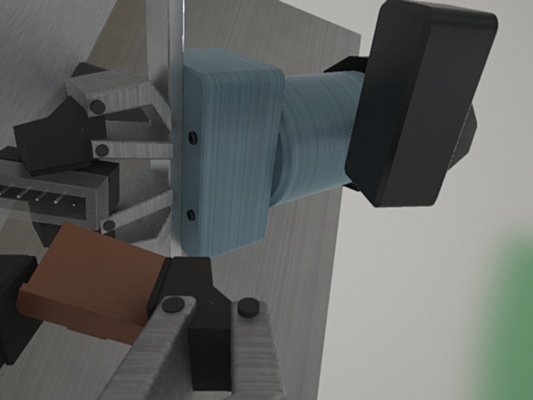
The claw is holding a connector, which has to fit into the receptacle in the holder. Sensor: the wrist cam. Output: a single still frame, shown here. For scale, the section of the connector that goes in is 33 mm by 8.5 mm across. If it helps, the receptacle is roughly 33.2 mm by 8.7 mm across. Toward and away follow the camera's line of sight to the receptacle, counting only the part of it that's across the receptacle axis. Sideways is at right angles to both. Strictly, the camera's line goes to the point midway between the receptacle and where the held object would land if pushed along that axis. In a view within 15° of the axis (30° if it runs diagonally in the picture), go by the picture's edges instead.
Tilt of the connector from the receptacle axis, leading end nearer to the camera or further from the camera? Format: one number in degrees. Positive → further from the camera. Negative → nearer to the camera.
-7

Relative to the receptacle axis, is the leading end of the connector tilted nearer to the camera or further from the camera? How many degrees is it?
Nearer, 7 deg

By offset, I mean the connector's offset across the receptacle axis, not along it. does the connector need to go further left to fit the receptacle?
yes

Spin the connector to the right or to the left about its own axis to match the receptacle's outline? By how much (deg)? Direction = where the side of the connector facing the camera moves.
Left, 19 deg

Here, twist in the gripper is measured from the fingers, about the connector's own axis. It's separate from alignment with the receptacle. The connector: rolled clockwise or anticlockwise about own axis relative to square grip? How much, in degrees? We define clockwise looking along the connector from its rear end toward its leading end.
Clockwise, 27 deg
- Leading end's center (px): [121, 251]
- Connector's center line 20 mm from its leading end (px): [98, 308]
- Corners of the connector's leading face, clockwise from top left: [65, 220], [180, 261], [170, 278], [59, 240]
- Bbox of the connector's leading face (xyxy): [59, 220, 180, 278]
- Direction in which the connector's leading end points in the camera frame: [0.01, -0.61, 0.79]
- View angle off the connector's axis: 48 deg
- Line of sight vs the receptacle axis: 40 deg
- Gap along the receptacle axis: 21.0 mm
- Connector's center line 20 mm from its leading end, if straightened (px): [94, 297]
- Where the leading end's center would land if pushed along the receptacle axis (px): [141, 215]
